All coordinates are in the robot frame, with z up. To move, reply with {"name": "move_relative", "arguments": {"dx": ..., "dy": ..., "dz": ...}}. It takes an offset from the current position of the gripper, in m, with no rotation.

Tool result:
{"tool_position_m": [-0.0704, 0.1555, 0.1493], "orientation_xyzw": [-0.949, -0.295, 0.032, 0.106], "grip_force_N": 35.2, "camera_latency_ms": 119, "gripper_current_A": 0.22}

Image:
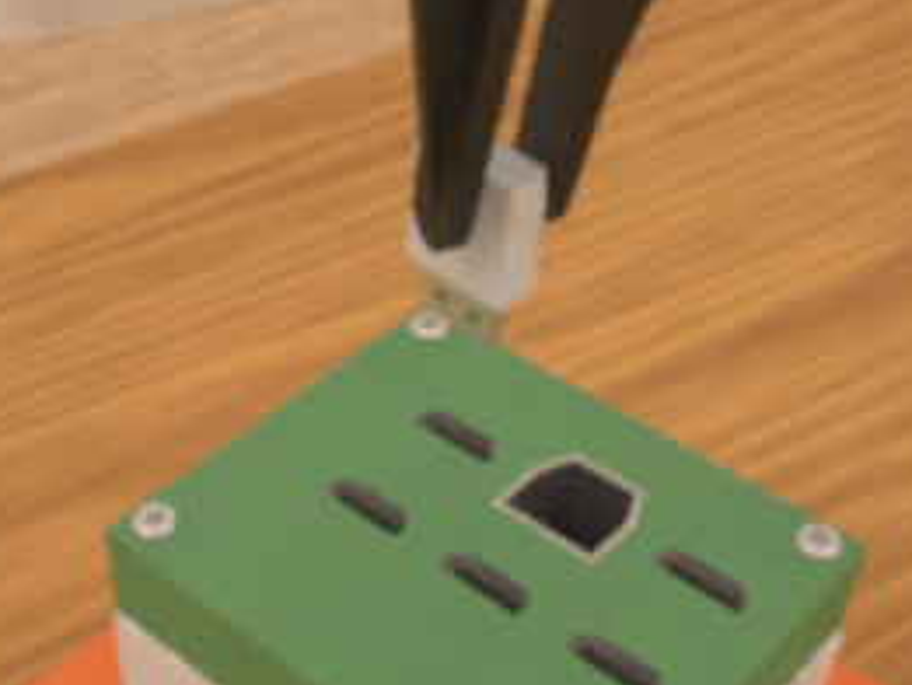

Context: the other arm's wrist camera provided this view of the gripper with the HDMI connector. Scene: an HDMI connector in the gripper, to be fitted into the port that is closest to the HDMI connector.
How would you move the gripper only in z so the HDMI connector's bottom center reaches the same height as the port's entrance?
{"name": "move_relative", "arguments": {"dx": 0.0000, "dy": 0.0000, "dz": -0.0239}}
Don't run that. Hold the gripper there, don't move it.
{"name": "move_relative", "arguments": {"dx": 0.0000, "dy": 0.0000, "dz": 0.0000}}
